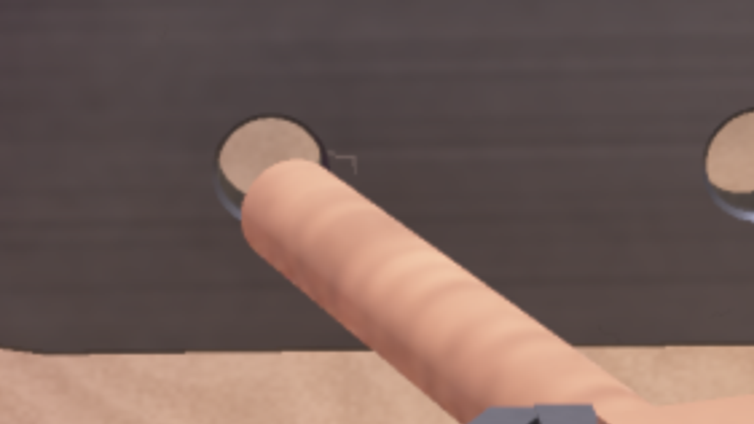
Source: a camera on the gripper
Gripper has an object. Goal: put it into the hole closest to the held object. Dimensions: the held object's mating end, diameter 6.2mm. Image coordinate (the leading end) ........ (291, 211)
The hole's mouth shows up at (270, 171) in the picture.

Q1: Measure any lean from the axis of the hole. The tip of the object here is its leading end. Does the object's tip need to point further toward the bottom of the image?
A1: Yes
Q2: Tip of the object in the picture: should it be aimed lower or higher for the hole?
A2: lower
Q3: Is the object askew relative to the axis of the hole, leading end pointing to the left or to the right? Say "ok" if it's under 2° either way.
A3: Left
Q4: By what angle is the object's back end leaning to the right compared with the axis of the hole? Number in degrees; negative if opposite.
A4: 20
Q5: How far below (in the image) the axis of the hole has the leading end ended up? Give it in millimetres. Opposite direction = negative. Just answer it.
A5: 0
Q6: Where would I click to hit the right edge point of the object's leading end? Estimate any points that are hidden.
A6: (341, 206)
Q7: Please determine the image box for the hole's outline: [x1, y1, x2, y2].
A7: [218, 120, 322, 221]
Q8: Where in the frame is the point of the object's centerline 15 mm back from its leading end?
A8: (394, 291)
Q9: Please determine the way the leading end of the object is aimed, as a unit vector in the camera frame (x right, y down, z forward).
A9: [-0.33, -0.29, 0.90]
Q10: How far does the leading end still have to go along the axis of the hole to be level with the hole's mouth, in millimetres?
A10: Hard to tell from nearly end-on: probably 0 to 16 mm. A look from the side would settle it.
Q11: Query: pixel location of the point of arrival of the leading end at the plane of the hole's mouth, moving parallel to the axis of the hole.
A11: (286, 166)
